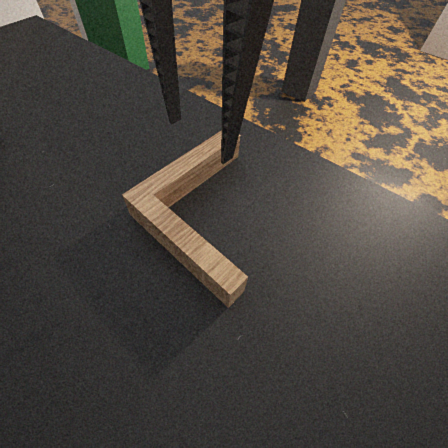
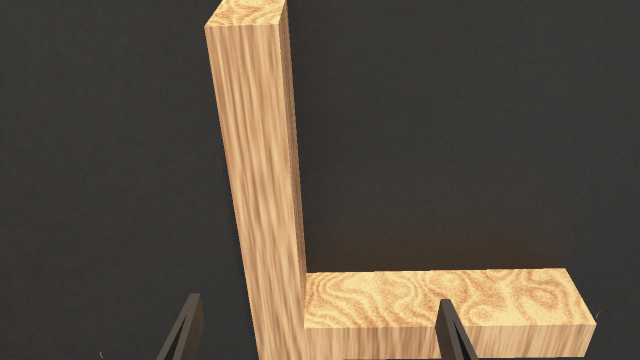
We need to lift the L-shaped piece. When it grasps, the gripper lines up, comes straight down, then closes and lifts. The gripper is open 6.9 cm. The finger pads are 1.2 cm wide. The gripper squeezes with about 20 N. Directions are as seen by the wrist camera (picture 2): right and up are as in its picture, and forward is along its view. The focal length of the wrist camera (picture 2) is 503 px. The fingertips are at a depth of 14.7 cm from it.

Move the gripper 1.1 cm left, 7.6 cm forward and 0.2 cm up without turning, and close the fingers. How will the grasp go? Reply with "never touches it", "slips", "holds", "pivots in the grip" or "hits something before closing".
holds
